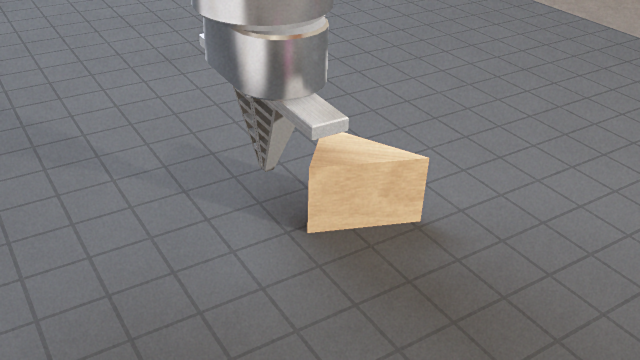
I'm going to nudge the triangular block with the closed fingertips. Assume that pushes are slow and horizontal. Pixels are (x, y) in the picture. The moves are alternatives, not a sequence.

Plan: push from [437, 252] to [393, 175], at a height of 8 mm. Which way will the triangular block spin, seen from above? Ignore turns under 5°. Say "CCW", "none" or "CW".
CCW

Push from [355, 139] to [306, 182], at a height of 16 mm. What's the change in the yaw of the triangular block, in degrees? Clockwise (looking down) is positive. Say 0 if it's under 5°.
-56

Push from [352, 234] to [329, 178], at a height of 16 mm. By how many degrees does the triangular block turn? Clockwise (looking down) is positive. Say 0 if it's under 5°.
61

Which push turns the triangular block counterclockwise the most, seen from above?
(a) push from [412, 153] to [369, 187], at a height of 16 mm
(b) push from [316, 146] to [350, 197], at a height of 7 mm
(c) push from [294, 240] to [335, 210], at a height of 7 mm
(b)

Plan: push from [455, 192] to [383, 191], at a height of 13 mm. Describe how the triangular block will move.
It slides, and turns clockwise by about 25° (seen from above).

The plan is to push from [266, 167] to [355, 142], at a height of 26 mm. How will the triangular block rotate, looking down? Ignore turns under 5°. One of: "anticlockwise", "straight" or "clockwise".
clockwise

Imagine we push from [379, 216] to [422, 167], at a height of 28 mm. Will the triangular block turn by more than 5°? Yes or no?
Yes

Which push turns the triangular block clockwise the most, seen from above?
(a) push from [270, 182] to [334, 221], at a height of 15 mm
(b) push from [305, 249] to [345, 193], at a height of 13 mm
(b)
